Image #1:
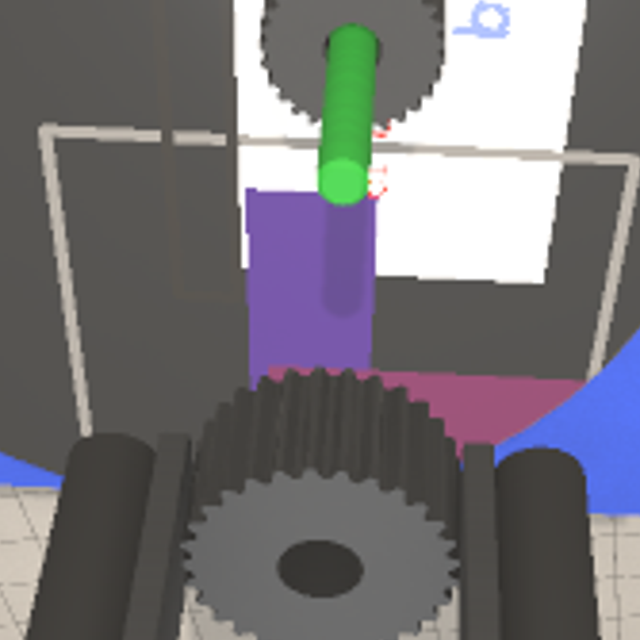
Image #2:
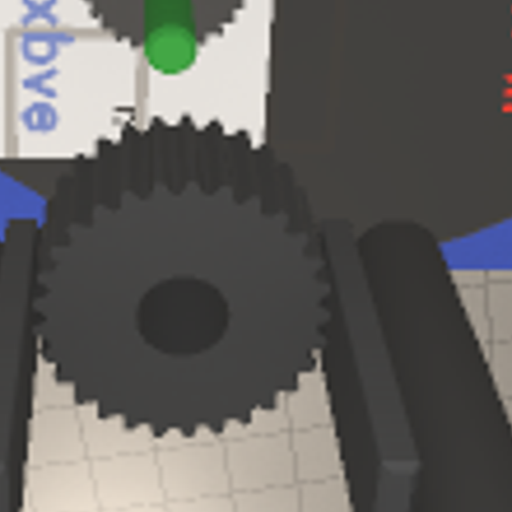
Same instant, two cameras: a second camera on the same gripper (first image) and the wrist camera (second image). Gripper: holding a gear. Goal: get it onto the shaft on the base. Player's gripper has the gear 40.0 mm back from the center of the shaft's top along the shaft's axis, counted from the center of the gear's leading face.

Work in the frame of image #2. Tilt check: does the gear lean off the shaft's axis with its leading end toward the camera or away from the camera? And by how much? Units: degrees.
0°
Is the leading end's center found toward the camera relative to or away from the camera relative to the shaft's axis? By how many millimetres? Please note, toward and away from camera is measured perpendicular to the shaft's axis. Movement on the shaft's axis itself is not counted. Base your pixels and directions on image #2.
0.1 mm away
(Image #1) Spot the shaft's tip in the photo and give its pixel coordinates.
(342,186)
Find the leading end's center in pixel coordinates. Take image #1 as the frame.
(327,466)
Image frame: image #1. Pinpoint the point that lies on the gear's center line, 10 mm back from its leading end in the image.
(321,558)
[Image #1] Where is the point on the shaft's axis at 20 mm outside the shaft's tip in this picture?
(332,312)
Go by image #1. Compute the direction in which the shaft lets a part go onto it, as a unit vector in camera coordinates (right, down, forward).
[0.03, -0.73, 0.69]
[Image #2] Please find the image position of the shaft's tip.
(171,52)
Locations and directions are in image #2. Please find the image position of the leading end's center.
(177,240)
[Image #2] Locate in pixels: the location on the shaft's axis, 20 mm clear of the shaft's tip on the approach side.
(177,132)
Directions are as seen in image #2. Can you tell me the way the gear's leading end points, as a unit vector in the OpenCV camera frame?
[0.00, -0.48, 0.88]
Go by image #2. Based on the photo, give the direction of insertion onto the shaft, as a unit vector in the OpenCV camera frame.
[0.00, -0.48, 0.88]
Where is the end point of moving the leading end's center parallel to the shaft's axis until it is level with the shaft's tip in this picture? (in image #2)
(166,53)
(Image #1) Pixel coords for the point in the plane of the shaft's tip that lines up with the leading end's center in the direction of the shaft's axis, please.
(347,185)
